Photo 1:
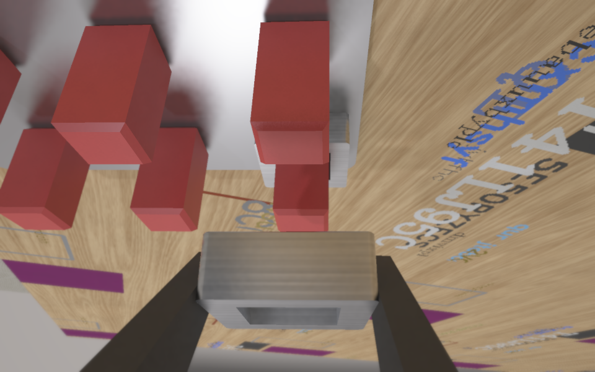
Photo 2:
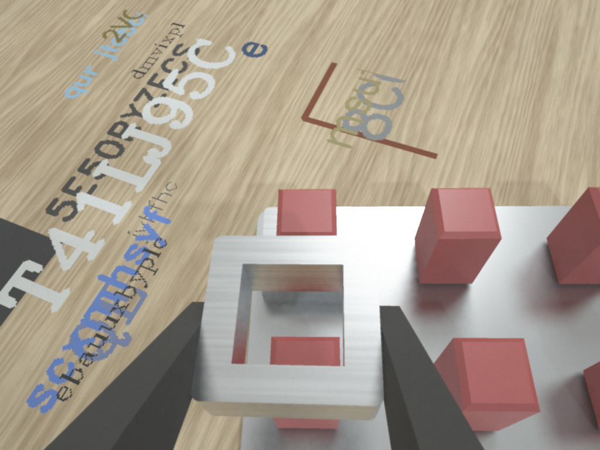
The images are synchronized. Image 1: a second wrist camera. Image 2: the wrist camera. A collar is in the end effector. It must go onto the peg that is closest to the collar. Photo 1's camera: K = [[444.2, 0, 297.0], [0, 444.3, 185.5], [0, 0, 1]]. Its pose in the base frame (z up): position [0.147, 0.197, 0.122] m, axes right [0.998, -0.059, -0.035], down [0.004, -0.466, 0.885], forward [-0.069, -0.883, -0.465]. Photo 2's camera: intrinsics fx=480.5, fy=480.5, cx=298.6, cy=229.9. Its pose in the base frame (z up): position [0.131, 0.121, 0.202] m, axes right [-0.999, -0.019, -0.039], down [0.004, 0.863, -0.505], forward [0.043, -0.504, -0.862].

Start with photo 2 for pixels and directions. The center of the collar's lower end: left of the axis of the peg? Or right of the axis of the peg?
left
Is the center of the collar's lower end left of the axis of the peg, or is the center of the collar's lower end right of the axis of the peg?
left
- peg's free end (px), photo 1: [291, 148]
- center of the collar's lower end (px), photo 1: [292, 257]
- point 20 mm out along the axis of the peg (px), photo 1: [289, 207]
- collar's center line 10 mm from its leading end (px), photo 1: [291, 294]
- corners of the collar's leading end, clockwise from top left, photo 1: [201, 231], [375, 230], [360, 276], [231, 276]
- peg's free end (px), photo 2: [304, 369]
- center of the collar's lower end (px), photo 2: [294, 335]
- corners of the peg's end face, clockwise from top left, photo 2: [276, 340], [333, 341], [335, 401], [273, 400]
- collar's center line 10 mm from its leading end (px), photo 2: [292, 320]
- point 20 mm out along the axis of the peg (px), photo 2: [302, 351]
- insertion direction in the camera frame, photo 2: [0.04, 0.50, 0.86]
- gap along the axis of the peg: 0.0347 m
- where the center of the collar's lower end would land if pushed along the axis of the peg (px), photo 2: [300, 369]
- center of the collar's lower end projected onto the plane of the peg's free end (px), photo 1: [296, 148]
